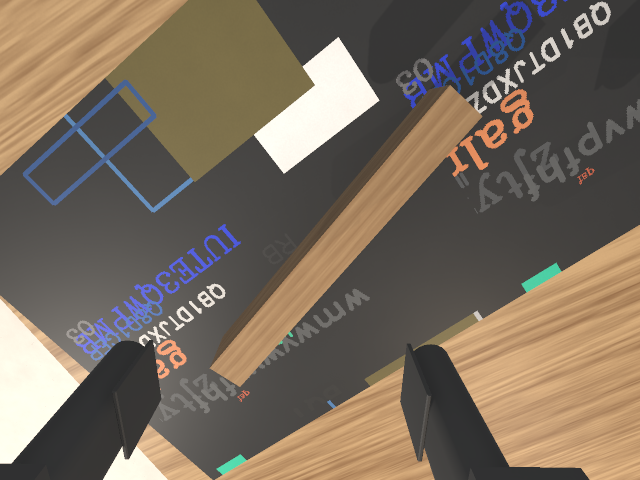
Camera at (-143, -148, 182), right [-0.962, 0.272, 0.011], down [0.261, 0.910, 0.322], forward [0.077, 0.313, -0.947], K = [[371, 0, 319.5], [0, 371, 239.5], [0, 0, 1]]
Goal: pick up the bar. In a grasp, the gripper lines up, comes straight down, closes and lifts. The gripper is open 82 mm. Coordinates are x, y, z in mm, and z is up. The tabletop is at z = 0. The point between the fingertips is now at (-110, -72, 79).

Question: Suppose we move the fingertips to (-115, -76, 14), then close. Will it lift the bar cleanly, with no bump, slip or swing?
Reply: Yes

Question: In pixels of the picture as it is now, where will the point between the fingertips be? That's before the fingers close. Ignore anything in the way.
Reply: (301, 278)
